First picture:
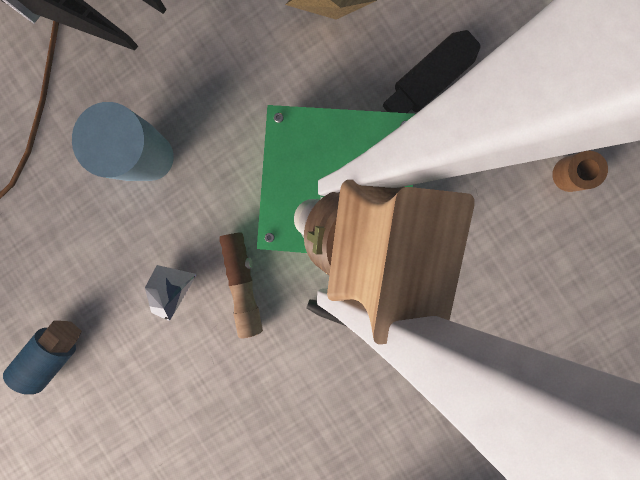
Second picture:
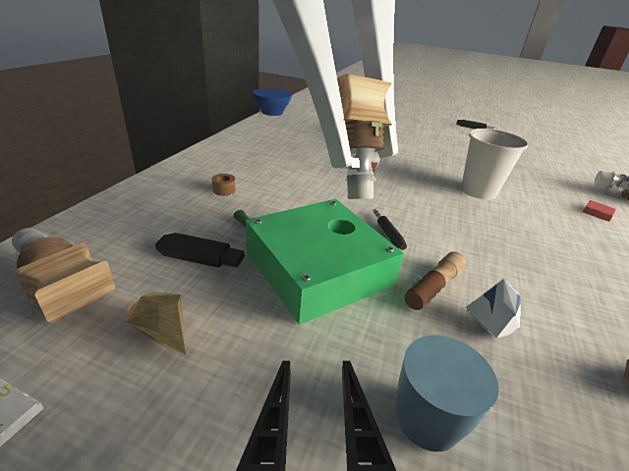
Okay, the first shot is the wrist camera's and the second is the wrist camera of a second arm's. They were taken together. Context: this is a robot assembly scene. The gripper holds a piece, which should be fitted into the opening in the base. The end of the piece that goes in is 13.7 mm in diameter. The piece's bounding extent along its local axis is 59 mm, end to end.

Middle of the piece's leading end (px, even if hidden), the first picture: (311, 217)
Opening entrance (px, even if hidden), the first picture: (340, 219)
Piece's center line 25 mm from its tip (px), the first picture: (343, 232)
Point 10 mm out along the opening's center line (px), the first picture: (341, 218)
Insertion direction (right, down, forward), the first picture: [0.06, -0.03, 1.00]
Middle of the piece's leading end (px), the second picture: (360, 198)
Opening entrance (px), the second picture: (341, 226)
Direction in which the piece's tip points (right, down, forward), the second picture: [0.03, 1.00, 0.09]
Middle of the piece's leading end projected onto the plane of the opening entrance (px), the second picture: (354, 235)
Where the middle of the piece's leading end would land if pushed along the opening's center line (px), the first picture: (315, 219)

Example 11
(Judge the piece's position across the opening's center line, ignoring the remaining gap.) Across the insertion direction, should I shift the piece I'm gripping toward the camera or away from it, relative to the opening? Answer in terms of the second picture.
I should shift it away from the camera.

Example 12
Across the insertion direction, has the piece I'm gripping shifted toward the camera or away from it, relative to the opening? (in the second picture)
It has shifted toward the camera.

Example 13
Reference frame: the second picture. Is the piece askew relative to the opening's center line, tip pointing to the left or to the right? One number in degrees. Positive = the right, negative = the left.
10

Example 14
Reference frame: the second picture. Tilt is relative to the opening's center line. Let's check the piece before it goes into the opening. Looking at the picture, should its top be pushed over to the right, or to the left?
Right

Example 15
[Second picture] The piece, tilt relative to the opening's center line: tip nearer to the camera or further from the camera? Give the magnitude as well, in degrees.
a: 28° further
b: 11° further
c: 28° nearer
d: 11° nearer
c

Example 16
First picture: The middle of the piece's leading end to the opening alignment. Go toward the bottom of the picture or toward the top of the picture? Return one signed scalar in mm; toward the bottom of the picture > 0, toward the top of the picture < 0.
-0.1

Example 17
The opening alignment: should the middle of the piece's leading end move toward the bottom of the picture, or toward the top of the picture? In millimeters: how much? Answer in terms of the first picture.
0.1 mm up
